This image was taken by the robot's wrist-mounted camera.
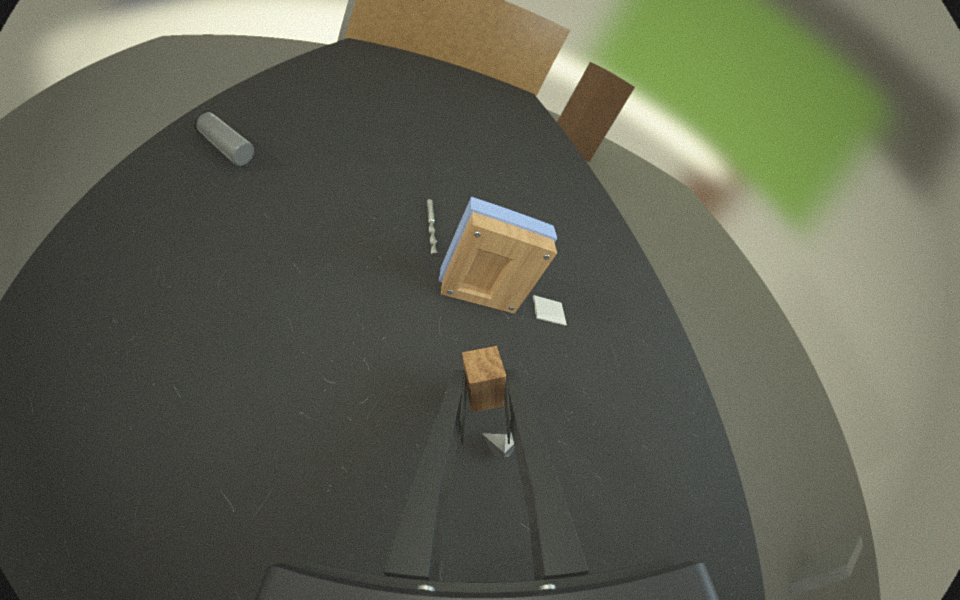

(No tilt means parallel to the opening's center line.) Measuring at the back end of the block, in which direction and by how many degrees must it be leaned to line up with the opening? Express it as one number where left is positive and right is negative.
+12°
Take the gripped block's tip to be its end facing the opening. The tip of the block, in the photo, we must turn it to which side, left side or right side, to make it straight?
right
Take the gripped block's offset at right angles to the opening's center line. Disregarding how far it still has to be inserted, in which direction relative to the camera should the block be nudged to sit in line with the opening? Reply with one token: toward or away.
toward
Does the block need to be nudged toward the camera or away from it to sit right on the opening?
Toward it
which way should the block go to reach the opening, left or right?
right
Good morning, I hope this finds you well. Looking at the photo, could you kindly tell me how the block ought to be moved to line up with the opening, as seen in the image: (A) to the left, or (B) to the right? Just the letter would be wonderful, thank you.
B
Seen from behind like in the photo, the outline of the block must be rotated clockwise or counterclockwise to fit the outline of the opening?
clockwise
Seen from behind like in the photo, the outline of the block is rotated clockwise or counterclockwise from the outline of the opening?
counterclockwise
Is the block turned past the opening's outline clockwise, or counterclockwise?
counterclockwise
